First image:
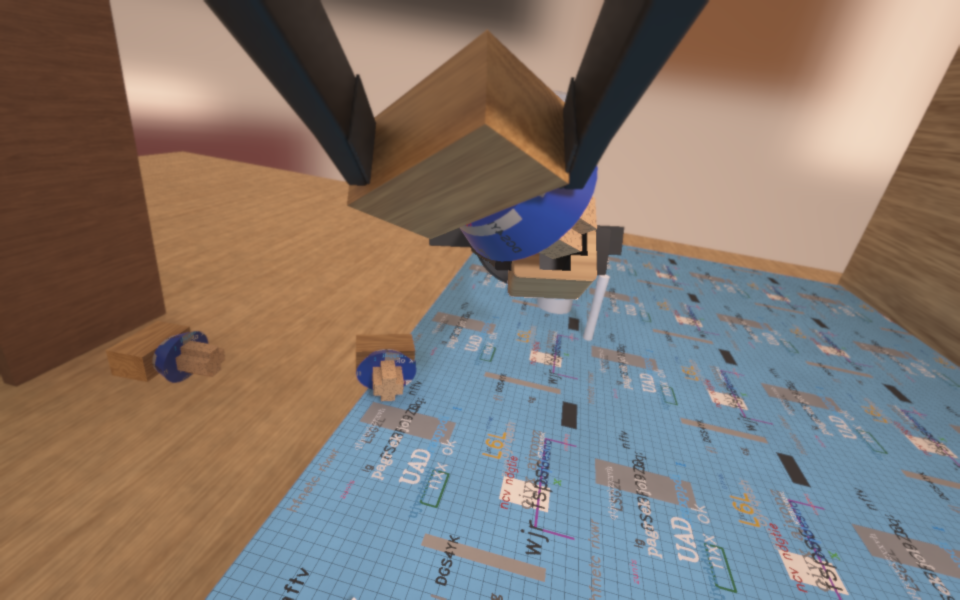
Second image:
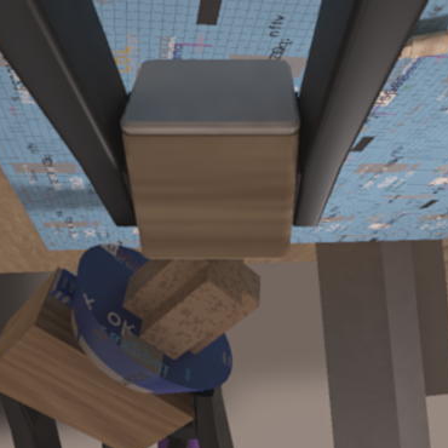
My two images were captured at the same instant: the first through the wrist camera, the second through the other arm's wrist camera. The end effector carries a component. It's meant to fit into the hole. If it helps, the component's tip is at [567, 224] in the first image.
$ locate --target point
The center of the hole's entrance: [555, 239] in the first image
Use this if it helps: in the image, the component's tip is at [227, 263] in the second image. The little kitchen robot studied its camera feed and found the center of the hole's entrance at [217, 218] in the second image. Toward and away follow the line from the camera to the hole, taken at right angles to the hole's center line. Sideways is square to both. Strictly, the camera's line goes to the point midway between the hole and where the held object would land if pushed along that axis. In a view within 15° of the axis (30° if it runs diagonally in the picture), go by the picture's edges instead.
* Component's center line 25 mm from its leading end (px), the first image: [528, 201]
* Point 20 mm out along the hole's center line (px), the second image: [220, 280]
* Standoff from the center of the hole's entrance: 13 mm
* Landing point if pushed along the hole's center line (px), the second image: [226, 220]
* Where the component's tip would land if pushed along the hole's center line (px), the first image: [560, 237]
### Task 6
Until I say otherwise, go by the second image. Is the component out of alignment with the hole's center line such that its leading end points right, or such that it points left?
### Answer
Right
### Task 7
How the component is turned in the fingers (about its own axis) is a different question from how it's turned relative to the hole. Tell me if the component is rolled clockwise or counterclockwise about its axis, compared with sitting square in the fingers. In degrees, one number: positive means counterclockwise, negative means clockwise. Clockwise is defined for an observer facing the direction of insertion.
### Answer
0
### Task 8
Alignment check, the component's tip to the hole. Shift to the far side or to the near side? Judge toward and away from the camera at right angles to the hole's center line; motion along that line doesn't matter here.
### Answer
Far side
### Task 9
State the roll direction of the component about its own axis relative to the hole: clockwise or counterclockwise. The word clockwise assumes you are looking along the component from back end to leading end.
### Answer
Counterclockwise
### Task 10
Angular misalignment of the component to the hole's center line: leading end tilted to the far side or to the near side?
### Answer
Near side
